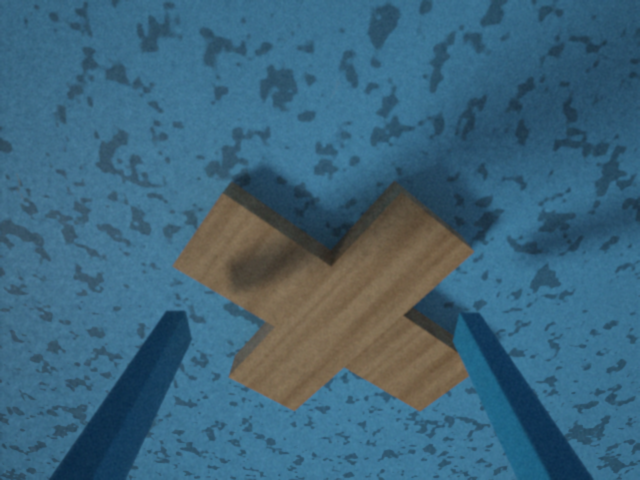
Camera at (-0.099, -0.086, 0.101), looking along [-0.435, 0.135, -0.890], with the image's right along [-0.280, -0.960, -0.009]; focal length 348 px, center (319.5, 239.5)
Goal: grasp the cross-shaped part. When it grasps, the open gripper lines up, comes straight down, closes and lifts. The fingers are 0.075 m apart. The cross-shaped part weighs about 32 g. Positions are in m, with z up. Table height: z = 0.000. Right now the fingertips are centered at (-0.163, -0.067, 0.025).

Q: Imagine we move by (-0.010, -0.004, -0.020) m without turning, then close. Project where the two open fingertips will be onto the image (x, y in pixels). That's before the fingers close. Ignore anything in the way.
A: (231, 307) and (449, 308)

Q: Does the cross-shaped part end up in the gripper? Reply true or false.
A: true

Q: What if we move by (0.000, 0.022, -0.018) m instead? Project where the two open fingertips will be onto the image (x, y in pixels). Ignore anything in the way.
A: (147, 303) and (370, 304)
